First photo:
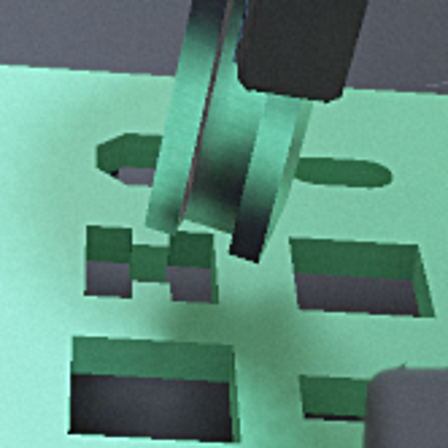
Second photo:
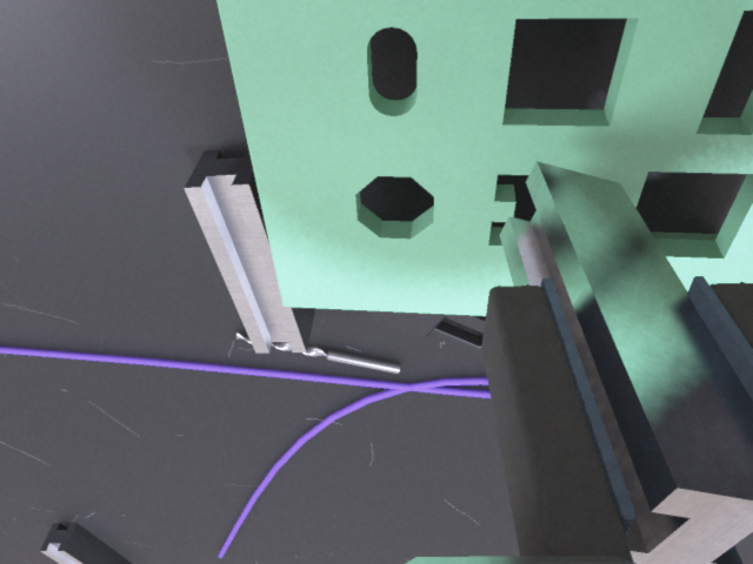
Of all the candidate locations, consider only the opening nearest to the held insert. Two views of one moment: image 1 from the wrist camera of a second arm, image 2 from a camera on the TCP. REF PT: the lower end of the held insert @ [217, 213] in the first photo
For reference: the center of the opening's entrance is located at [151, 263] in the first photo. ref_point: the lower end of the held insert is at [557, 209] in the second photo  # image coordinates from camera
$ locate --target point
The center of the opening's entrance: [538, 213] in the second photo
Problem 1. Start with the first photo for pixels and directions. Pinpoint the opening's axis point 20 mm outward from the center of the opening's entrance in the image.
[165, 115]
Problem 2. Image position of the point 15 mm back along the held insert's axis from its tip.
[242, 106]
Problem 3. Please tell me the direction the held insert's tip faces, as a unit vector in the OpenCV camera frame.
[-0.17, 0.75, 0.64]
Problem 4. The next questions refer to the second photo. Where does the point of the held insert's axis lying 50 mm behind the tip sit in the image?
[683, 501]
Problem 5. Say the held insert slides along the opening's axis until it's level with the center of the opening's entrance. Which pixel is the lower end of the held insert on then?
[551, 179]
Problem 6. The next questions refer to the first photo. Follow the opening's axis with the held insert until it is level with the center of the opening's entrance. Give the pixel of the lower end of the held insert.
[210, 272]
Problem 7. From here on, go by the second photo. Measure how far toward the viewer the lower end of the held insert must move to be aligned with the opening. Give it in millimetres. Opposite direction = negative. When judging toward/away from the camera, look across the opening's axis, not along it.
-6.5
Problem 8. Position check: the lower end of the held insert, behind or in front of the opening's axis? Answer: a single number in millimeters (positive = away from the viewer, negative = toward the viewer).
-6.5
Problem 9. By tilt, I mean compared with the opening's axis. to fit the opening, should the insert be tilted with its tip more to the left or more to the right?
right
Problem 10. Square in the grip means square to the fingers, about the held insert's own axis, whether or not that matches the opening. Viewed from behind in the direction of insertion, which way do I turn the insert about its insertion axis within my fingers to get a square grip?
Anticlockwise
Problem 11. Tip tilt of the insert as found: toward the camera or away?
As found, the tip is tilted 3° away from the camera.
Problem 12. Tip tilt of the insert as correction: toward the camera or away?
As correction, the tip should be tilted 3° toward the camera.
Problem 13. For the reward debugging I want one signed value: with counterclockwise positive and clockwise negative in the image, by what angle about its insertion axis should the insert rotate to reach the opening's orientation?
17°
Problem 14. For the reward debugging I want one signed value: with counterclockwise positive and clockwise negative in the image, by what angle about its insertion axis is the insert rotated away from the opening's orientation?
-17°
